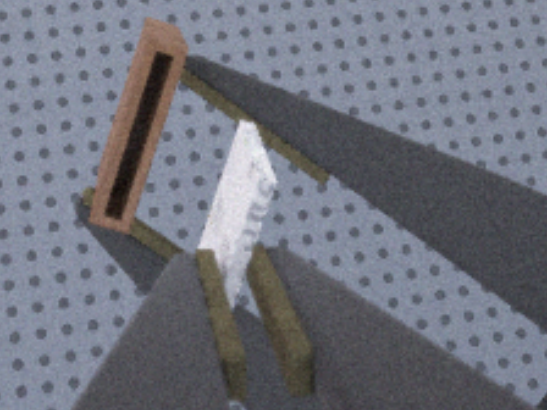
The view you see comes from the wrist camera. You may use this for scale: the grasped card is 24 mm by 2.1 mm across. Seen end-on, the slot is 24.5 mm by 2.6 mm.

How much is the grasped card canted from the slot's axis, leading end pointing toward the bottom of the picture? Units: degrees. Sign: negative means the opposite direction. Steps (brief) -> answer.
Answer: Leading end at (221, 201)
30 mm back along its center line: (231, 275)
If it were straight, that would be at (243, 270)
The difference has a component of 4.9 px toward the bottom of the picture
At about 8.7 px/mm, that's 4.9 / 8.7 = 0.6 mm
Its back end leans asin(0.6 / 30) = 1° that way, so its leading end points toward the top of the picture
=> -1

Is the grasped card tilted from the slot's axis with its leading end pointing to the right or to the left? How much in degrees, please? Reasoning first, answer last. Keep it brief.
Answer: Leading end at (221, 201)
30 mm back along its center line: (231, 275)
If it were straight, that would be at (243, 270)
The difference has a component of 11.6 px to the left
At about 9.02 px/mm, that's 11.6 / 9.02 = 1.3 mm
Its back end leans asin(1.3 / 30) = 2° that way, so its leading end points to the right
=> 2° right

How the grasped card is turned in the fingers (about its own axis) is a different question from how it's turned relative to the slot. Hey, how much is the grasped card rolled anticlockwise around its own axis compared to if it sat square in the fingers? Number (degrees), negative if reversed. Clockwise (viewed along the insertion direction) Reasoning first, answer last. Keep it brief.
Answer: Across its leading end, its midline runs from (214, 199) to (228, 203)
Square in the fingers, that would run from (213, 201) to (228, 201)
So it's rolled about 20° clockwise
=> -20

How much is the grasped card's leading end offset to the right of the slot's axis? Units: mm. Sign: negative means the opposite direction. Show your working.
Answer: Leading end at (221, 201), slot at (138, 136)
Gap along the axis ≈ 0.5 mm
Pushed straight in, it lands at (220, 200)
Its miss has a component of 82.5 px to the right
Scale that way ≈ 7.11 px/mm
Offset = 82.5 / 7.11 = 11.6 mm
=> 11.6

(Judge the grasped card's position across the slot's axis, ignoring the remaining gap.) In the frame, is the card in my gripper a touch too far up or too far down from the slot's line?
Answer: down

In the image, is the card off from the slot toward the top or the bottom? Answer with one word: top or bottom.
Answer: bottom

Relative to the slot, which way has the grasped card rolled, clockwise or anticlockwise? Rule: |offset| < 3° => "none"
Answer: none
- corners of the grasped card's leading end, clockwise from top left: (240, 119), (254, 123), (202, 280), (188, 276)
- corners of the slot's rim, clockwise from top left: (156, 50), (174, 56), (121, 220), (103, 215)
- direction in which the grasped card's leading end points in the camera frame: [0.00, -0.17, 0.99]
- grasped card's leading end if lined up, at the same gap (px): (138, 137)
